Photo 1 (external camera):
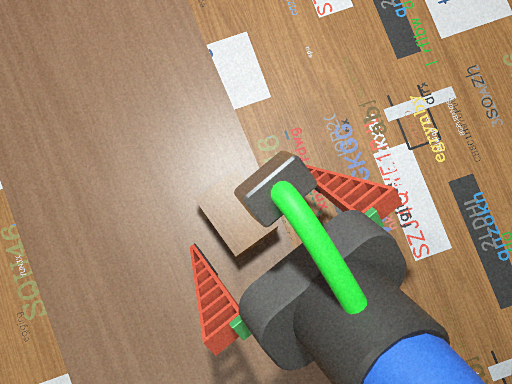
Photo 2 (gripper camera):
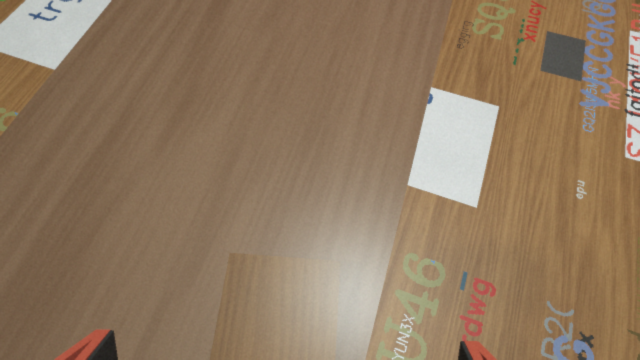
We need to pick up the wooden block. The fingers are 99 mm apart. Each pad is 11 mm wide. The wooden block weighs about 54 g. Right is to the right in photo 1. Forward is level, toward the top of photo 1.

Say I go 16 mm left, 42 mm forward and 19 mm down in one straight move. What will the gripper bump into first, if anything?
Nothing
